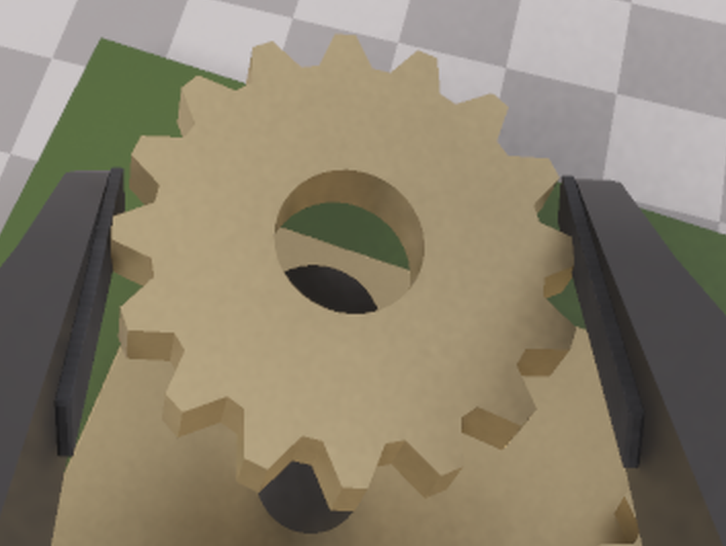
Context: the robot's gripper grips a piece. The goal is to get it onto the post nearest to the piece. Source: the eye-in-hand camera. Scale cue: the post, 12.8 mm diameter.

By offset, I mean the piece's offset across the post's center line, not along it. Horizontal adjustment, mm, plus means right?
-2.0 mm

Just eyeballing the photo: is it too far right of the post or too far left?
It's too far right.

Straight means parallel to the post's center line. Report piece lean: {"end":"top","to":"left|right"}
{"end":"top","to":"right"}

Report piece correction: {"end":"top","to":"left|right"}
{"end":"top","to":"left"}

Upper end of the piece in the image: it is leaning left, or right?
right

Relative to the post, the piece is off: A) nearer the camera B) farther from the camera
B

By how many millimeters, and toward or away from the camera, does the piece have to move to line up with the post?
2.9 mm toward the camera.
